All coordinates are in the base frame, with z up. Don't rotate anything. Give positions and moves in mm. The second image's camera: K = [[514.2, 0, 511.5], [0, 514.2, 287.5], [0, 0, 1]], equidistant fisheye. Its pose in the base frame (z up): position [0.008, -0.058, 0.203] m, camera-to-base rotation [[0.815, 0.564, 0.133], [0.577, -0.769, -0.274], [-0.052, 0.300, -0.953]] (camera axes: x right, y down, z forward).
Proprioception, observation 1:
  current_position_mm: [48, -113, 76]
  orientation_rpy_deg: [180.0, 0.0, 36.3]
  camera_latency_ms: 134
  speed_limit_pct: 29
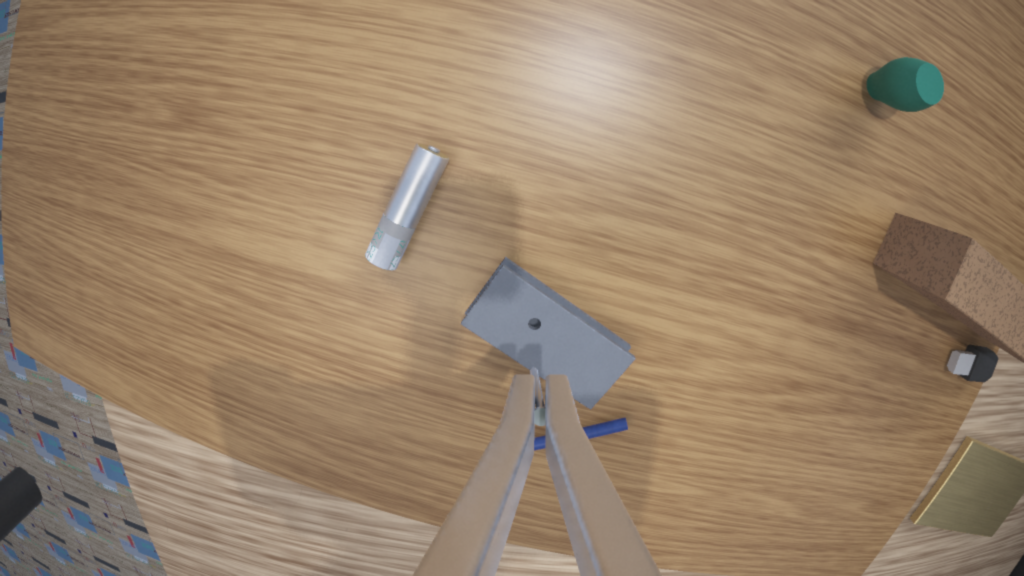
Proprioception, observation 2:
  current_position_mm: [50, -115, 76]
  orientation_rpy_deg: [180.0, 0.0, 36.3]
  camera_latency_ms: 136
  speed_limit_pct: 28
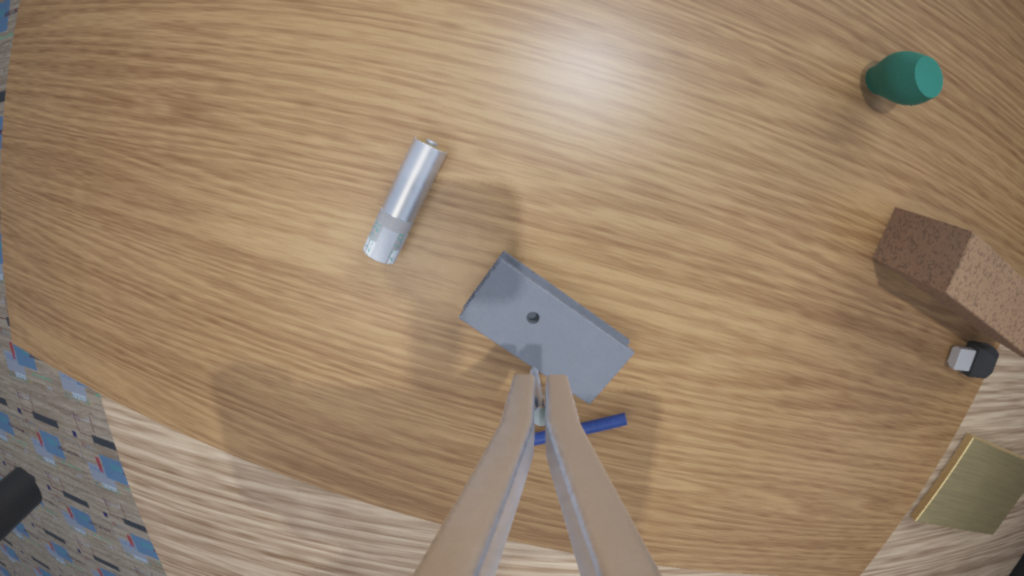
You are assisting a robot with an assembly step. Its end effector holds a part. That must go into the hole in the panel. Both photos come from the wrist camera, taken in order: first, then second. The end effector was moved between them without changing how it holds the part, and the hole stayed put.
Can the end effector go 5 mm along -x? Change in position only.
[-5, 0, 0]
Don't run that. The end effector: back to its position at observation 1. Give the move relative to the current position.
[-2, 2, 0]
